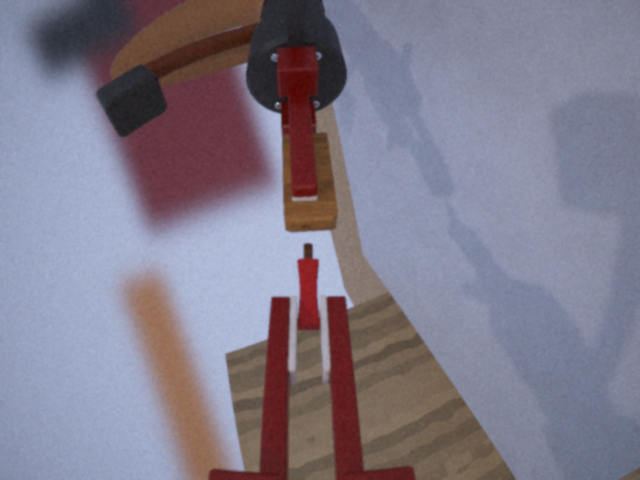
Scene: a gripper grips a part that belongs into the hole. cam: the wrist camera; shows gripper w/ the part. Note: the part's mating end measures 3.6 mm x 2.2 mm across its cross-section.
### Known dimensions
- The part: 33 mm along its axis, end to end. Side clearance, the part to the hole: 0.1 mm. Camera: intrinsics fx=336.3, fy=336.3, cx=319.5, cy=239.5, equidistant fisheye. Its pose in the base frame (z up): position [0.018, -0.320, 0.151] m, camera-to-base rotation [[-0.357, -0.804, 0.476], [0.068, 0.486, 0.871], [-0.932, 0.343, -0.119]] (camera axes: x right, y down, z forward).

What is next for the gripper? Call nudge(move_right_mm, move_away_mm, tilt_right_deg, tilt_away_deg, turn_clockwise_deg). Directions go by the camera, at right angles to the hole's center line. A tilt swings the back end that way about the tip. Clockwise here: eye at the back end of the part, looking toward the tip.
nudge(0.0, -3.2, 3, 2, 0)

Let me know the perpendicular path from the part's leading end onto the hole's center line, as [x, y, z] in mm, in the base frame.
[-0.1, -3.2, -0.2]

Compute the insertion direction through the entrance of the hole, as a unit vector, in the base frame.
[0.96, 0.00, -0.28]

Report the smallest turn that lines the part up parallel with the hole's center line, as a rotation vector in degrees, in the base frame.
[-1, -3, -2]

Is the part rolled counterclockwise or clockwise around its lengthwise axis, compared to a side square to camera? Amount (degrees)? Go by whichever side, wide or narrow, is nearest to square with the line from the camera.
Hard to tell from this view: somewhere between 13° clockwise and 34° counterclockwise. A closer look or another angle would help.

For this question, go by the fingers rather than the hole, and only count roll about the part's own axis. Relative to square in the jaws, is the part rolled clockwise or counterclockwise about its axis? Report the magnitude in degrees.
Unclear from this view: probably between 19° clockwise and 28° counterclockwise. A closer look or another angle would help.
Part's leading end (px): (308, 244)
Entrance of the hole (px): (306, 226)
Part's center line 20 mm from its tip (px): (308, 293)
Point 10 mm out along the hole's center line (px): (308, 250)
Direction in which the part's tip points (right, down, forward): [-0.03, -0.85, 0.53]
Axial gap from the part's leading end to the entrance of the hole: 5.9 mm
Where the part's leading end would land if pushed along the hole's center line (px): (307, 231)
